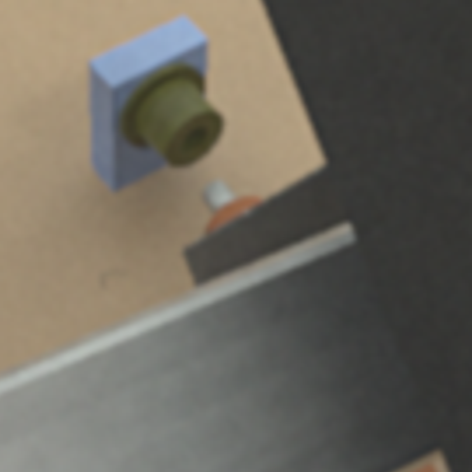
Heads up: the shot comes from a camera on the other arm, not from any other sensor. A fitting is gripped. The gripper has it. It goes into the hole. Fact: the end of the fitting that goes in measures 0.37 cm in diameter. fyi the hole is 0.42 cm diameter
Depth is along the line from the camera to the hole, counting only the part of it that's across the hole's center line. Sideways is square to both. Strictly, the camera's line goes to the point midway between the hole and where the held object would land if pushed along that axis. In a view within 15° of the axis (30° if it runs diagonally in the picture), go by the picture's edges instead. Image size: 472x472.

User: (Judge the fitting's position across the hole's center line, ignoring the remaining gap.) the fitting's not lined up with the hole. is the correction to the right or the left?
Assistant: to the right

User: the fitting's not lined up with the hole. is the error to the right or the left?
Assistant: to the left

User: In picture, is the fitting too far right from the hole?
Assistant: No
